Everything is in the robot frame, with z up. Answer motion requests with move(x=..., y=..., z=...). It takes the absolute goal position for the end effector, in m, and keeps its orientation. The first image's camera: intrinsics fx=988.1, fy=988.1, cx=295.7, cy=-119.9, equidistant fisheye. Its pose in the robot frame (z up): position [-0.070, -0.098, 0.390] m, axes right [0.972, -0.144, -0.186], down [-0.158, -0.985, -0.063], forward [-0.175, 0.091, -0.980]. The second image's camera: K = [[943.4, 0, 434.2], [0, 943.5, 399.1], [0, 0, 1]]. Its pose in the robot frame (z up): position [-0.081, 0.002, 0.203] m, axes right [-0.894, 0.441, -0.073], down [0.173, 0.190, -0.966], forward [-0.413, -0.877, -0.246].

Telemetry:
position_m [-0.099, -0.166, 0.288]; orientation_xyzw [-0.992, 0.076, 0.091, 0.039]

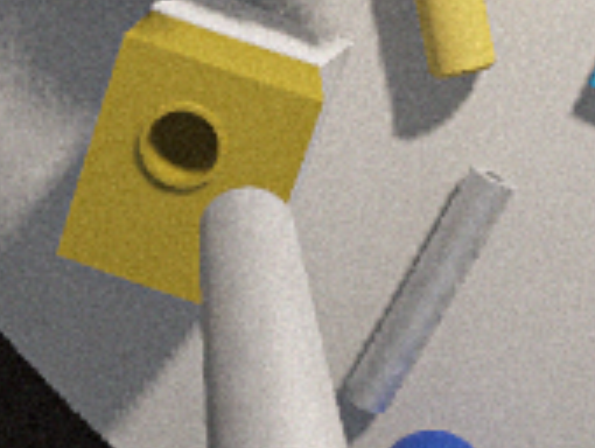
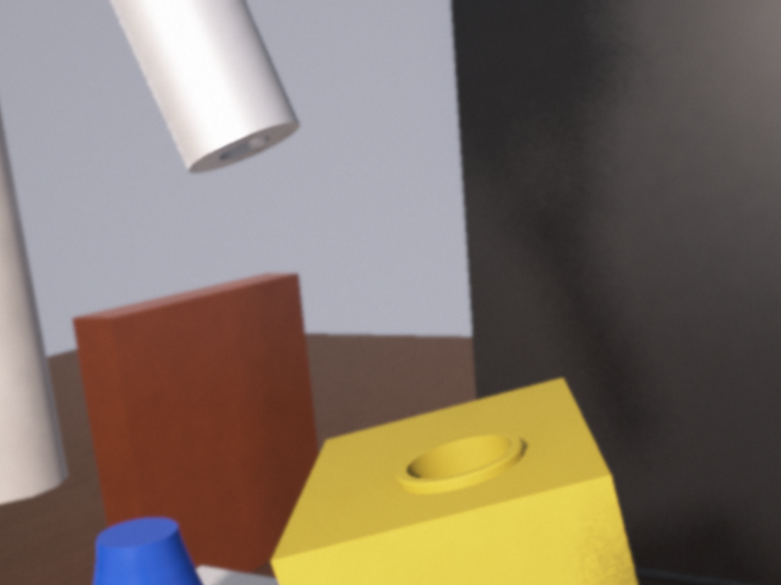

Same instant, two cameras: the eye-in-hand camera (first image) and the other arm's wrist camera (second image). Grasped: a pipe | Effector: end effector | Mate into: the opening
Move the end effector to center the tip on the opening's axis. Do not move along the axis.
move(x=-0.118, y=-0.162, z=0.292)
